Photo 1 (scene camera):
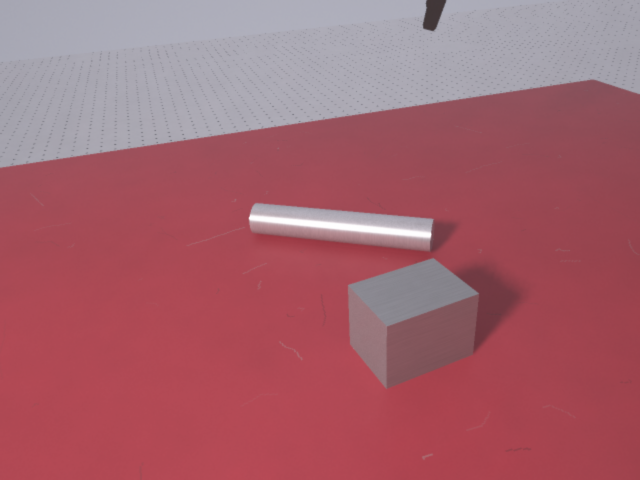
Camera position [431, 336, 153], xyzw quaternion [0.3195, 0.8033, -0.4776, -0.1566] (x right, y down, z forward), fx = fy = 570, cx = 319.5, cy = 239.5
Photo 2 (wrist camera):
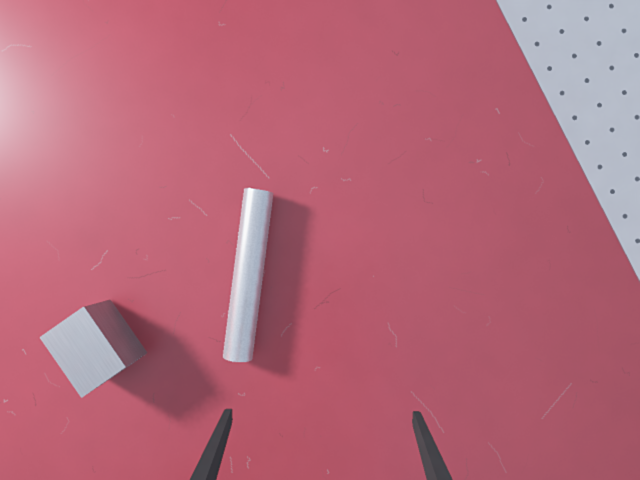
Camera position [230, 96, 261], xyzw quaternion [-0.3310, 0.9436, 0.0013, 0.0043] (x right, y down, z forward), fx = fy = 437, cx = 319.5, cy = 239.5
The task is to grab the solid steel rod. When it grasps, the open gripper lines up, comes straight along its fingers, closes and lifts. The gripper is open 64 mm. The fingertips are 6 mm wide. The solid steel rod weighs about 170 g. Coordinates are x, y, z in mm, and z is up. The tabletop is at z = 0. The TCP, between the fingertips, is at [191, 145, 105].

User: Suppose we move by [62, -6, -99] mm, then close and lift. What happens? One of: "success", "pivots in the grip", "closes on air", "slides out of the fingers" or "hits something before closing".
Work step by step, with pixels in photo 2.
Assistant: Open fingertips: [191, 273] and [301, 274]
Their height above the table: 7 mm
Way in: clear.
The fingers overlap it by 11 mm from their tips.
Width at the pads: 16 mm
Once gripped, the pads press on it about 5° from head-on.
Weight: about 170 g
Center of mass: [248, 274]
The pads can hold that.
Answer: success
